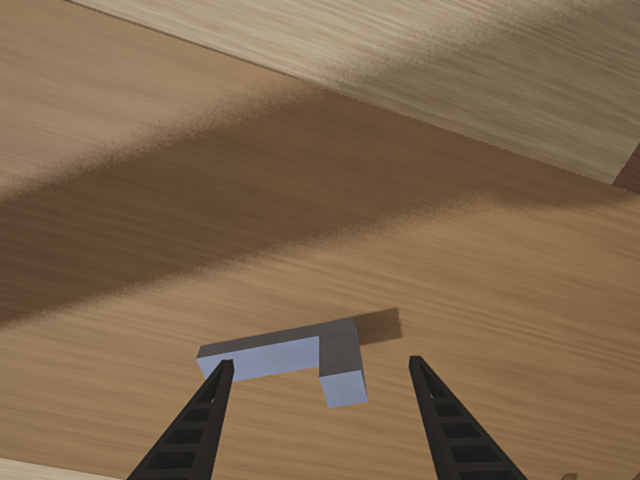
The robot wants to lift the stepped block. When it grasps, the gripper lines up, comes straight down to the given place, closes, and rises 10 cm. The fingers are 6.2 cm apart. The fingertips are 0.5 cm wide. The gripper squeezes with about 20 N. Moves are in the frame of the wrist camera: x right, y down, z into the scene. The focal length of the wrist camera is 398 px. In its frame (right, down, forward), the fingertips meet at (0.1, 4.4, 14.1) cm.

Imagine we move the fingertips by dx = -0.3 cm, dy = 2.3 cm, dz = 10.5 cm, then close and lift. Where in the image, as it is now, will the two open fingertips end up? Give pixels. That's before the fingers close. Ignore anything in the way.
(266, 349) and (366, 347)

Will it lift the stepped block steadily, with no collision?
Yes.
